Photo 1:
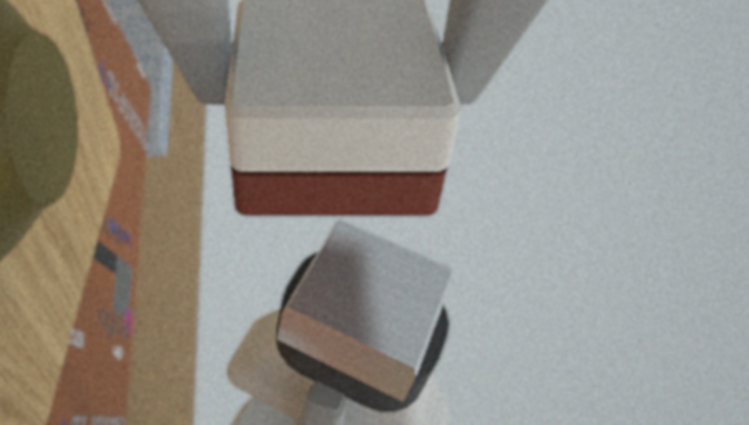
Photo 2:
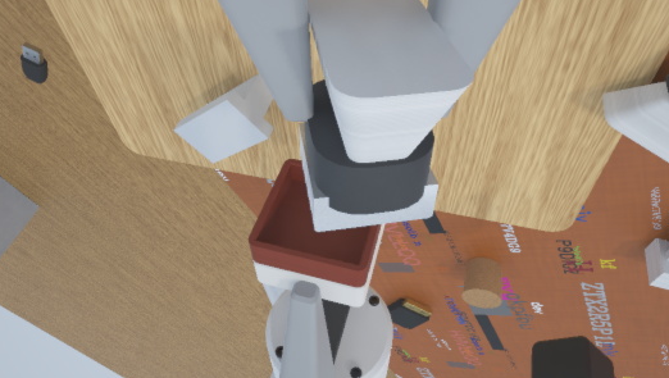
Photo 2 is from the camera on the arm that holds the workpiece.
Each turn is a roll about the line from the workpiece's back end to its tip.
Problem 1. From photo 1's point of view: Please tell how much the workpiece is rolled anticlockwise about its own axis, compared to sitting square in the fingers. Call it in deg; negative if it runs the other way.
-9

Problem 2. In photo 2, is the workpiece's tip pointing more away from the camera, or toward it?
away
